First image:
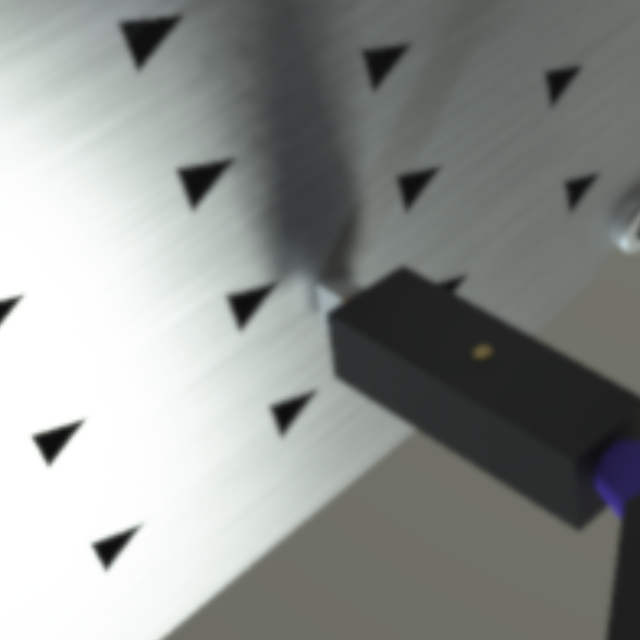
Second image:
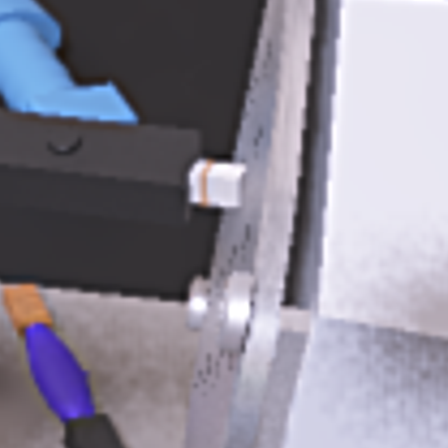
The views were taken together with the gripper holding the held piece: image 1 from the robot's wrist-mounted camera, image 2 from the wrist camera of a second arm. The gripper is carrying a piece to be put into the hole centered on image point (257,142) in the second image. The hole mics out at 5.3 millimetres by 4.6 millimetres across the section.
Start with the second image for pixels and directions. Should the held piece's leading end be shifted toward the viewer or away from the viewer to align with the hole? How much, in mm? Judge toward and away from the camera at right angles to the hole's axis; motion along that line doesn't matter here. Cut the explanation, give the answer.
toward, 11.1 mm
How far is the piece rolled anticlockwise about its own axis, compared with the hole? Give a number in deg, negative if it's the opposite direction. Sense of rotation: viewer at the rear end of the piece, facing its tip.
-13
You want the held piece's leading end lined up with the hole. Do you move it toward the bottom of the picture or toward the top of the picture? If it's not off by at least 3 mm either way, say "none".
up
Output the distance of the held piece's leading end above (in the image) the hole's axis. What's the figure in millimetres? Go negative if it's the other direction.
-4.6
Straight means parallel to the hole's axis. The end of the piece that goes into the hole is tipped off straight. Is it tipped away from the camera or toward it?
toward
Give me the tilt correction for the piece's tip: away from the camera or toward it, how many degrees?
Away from the camera, 11°
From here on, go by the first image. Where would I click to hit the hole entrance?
(289, 411)
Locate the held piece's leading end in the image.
(331, 297)
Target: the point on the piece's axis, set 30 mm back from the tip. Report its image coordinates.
(575, 442)
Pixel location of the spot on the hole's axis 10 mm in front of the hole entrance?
(354, 480)
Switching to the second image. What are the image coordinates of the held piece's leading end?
(241, 184)
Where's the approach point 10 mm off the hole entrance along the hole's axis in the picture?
(159, 126)
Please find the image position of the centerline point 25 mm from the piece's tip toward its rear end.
(14, 157)
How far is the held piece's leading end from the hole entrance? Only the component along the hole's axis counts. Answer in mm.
0.4 mm
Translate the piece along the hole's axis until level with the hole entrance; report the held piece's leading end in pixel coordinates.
(244, 185)
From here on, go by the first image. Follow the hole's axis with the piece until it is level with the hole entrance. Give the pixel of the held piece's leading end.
(328, 295)
